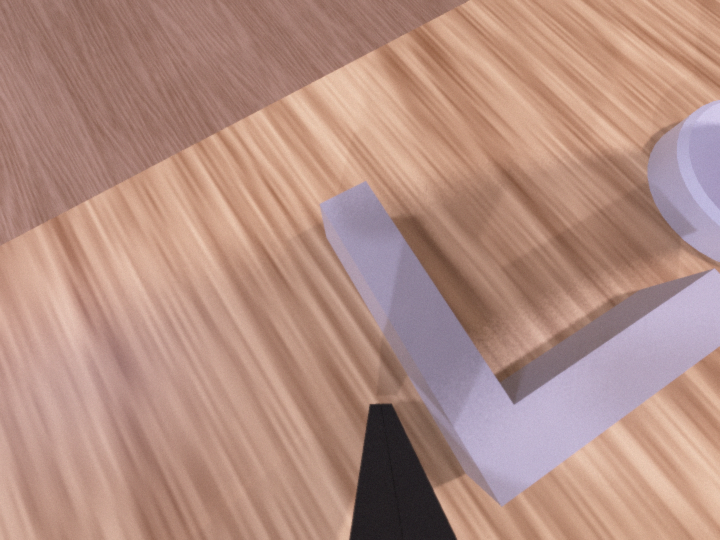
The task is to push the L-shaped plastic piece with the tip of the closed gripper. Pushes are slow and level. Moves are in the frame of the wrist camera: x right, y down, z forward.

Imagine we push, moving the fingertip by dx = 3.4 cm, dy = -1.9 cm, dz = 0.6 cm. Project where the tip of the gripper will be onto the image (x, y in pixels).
[462, 365]

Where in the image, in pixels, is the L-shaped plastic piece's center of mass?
[500, 342]

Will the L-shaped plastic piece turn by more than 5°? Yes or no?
No

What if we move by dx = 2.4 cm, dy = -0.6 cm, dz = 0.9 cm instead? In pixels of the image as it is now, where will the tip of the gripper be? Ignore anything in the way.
[435, 393]

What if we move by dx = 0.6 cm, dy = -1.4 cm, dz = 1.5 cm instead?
[392, 370]

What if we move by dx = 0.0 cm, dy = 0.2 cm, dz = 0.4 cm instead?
[379, 418]
